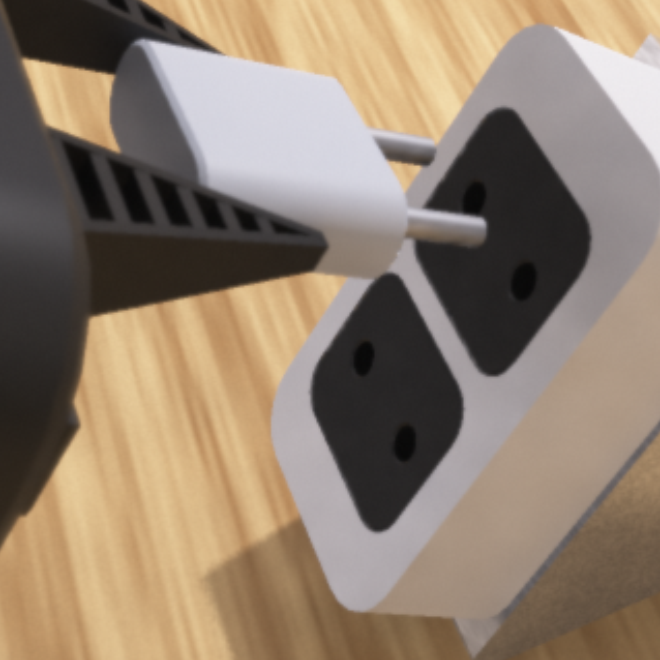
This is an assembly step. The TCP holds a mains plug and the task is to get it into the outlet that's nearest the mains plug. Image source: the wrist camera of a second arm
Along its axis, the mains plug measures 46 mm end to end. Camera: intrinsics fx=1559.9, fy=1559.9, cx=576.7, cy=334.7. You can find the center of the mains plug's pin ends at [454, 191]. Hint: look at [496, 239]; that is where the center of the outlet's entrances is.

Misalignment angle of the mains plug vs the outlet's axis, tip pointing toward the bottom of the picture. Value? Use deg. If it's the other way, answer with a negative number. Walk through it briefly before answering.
Tip at [454, 191]
30 mm back along its center line: [267, 162]
If it were straight, that would be at [277, 138]
The difference has a component of 25.4 px toward the bottom of the picture
At about 7.59 px/mm, that's 25.4 / 7.59 = 3.3 mm
Its rear end leans asin(3.3 / 30) = 6° that way, so its tip points toward the top of the picture
So: -6

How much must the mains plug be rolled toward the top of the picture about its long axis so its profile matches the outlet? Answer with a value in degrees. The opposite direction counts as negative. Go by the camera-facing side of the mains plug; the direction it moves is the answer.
-1

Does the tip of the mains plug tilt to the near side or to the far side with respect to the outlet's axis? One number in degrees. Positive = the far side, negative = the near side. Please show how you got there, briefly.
If it were straight, the mains plug would be seen about 54° from end-on
It's seen about 56° from end-on
Its rear end leans 56 - 54 = 2° to the far side, so its tip points to the near side
So: -2

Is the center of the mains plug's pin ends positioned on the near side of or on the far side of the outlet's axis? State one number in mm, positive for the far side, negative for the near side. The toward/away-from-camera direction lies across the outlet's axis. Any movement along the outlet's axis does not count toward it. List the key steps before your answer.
Tip at [454, 191], outlet at [496, 239]
Gap along the axis ≈ 7.7 mm
Pushed straight in, it lands at [494, 203]
Its miss has a component of 11.0 px to the far side
Scale that way ≈ 4.21 px/mm
Offset = 11.0 / 4.21 = 2.6 mm
So: 2.6
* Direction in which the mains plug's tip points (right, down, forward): [0.78, 0.07, 0.63]
